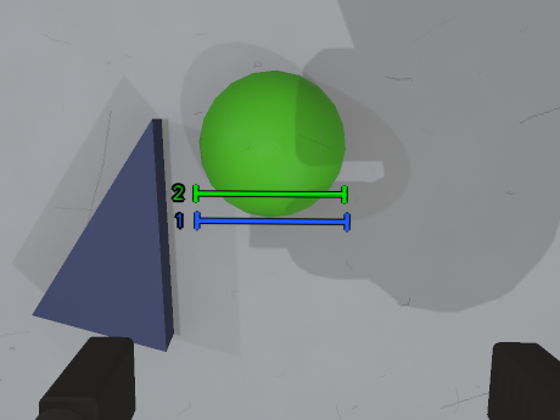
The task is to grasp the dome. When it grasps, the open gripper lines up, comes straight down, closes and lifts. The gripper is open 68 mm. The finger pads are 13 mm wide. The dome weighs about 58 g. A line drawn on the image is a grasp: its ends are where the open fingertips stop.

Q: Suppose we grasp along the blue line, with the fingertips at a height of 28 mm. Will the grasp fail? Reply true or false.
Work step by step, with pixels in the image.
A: Open fingertips: (197, 220) and (347, 222)
Way in: clear.
Between the pads: nothing. They close 4 mm to the side of it.
Answer: true
